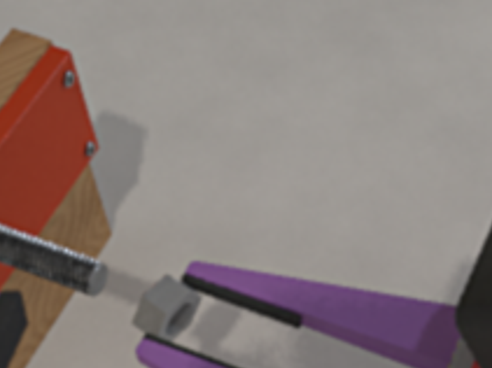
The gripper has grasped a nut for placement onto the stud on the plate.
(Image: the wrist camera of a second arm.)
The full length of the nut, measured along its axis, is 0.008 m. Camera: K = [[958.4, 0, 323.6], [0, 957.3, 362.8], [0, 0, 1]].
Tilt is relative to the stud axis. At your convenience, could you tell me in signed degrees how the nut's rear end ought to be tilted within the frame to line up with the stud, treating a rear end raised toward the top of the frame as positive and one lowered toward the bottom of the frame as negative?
+15°
